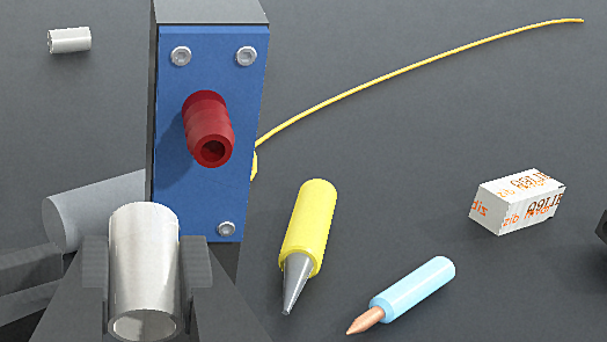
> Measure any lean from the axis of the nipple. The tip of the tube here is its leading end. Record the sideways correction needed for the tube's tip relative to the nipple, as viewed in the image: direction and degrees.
Left, 4°

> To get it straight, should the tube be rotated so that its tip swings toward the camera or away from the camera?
Away from the camera

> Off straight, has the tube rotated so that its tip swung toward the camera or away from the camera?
Toward the camera

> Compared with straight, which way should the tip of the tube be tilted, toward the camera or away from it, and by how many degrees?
Away from the camera, 19°

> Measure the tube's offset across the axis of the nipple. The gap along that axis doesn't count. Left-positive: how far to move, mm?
-17.8 mm

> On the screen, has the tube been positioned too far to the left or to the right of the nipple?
It has been positioned too far to the left.

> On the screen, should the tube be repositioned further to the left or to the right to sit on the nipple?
It should be repositioned further to the right.
